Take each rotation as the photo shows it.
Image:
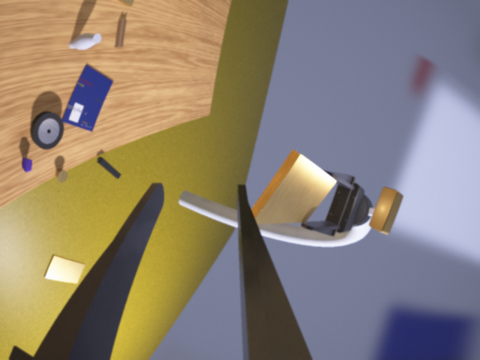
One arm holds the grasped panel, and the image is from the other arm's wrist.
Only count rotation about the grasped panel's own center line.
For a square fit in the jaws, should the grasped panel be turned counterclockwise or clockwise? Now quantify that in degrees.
counterclockwise, 17.9°
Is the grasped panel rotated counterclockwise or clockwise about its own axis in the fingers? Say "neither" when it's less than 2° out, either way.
clockwise
